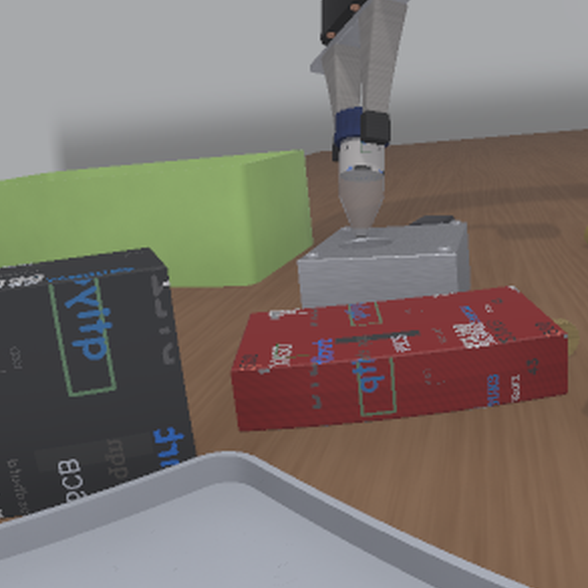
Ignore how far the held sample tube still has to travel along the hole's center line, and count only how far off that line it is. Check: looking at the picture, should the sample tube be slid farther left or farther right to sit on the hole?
Farther right

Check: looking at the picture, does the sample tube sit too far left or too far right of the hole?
Too far left

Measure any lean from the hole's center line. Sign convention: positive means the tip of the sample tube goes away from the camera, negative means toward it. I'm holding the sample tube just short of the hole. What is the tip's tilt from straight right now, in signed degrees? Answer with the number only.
-21.1

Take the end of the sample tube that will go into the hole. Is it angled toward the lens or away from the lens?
Toward the lens

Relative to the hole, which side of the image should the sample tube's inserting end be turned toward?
Right

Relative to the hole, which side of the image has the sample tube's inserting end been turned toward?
Left
